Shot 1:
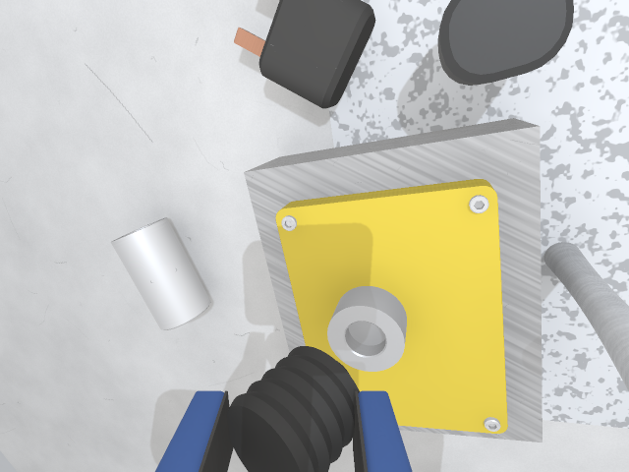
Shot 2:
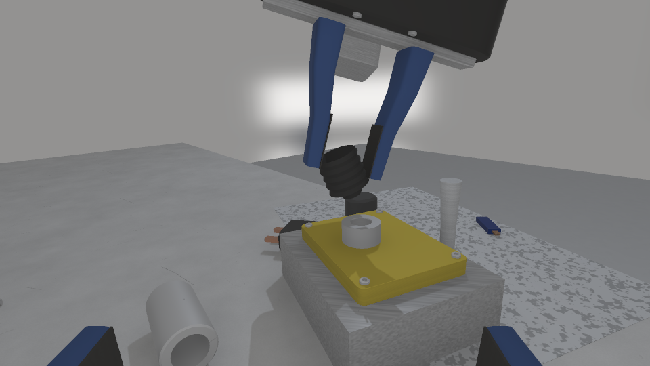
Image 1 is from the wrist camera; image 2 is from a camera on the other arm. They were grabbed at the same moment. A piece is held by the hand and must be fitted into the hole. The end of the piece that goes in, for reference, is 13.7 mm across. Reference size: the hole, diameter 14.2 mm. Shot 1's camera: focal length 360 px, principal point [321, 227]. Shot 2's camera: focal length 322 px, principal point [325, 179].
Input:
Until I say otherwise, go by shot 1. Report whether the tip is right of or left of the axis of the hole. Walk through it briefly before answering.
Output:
Tip at [334, 376], hole at [364, 339]
Gap along the axis ≈ 20.1 mm
Pushed straight in, it lands at [348, 335]
Its miss has a component of 16.9 px left
Scale that way ≈ 2.94 px/mm
Offset = 16.9 / 2.94 = 5.7 mm
So: left

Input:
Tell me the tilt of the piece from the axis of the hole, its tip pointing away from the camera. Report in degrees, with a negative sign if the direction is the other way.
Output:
-6

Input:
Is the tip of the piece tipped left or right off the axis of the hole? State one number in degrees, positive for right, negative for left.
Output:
20
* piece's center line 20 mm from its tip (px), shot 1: [290, 424]
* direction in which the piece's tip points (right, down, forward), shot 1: [0.60, -0.30, 0.74]
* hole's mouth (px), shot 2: [361, 221]
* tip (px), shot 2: [352, 194]
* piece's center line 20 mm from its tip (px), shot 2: [341, 167]
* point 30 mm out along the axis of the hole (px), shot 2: [360, 179]
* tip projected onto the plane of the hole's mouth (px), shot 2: [352, 222]

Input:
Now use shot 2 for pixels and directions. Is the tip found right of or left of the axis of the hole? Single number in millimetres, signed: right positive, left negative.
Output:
-5.7
